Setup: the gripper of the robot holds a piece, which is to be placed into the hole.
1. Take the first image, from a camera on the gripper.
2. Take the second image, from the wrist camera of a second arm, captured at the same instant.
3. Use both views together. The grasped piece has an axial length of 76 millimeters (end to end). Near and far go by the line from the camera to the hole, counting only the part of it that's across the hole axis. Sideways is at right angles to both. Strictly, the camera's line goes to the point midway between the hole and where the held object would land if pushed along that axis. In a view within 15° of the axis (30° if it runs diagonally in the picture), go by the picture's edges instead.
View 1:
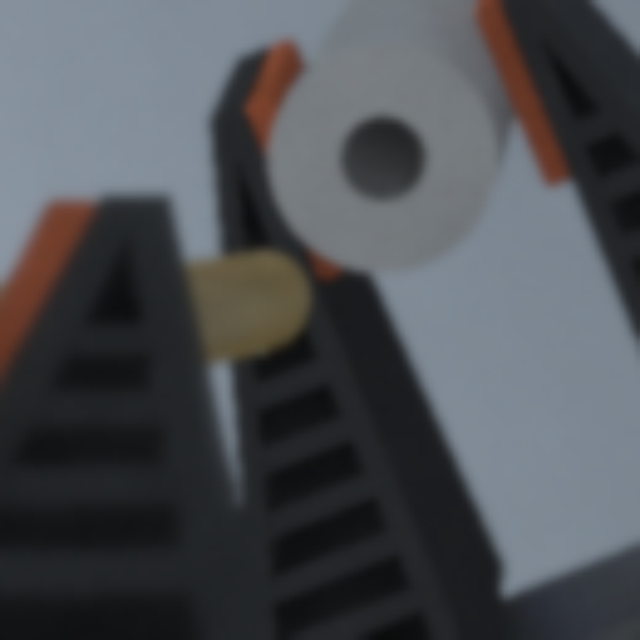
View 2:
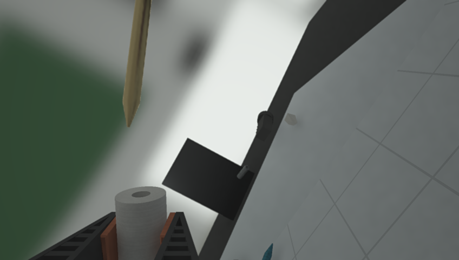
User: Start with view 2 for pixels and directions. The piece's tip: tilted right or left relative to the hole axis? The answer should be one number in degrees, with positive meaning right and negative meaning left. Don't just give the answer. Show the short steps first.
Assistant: Tip at [128, 127]
30 mm back along its center line: [138, 41]
If it were straight, that would be at [123, 31]
The difference has a component of 15.0 px right
At about 3.26 px/mm, that's 15.0 / 3.26 = 4.6 mm
Its rear end leans asin(4.6 / 30) = 9° that way, so its tip points left
=> -9
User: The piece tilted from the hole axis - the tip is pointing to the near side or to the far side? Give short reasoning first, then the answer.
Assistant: If it were straight, the piece would be seen about 85° from end-on
It's seen about 99° from end-on
Its rear end leans 99 - 85 = 14° to the far side, so its tip points to the near side
=> near side
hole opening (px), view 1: [383, 158]
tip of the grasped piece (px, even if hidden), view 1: [293, 294]
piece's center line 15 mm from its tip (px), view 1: [234, 306]
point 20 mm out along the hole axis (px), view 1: [340, 252]
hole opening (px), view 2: [141, 194]
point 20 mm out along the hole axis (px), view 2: [138, 134]
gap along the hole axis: 22.6 mm
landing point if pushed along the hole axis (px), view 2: [131, 194]
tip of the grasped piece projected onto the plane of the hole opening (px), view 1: [348, 182]
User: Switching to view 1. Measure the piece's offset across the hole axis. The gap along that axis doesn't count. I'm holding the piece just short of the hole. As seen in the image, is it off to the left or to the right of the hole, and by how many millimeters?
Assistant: To the left, 1.5 mm
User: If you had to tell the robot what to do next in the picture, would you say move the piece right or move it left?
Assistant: I'd say move it right.
